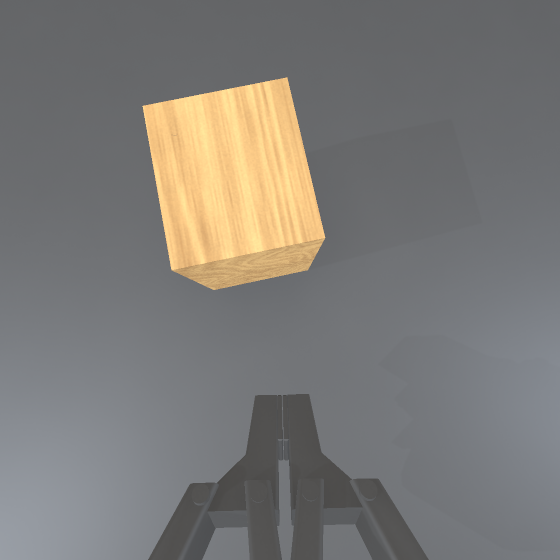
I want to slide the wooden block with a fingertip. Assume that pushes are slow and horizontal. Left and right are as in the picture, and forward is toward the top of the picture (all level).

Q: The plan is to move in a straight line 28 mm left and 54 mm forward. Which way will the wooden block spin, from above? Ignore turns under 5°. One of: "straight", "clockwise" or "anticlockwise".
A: clockwise

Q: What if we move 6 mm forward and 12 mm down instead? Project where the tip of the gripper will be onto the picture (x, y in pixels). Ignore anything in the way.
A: [282, 382]

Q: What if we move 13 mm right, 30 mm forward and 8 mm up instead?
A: [320, 317]

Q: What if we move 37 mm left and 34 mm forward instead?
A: [179, 307]
